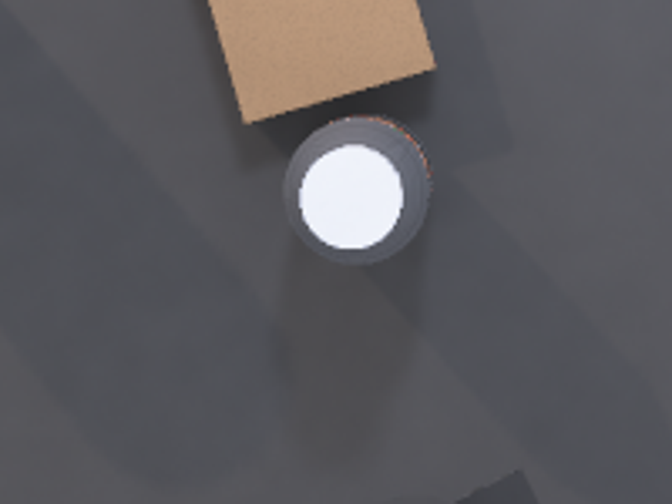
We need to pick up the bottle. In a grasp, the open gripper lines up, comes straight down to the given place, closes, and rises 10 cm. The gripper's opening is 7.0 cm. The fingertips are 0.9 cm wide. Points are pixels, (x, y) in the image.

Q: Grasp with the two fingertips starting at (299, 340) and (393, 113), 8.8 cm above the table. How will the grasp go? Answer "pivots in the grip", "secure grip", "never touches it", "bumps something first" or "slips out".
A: secure grip
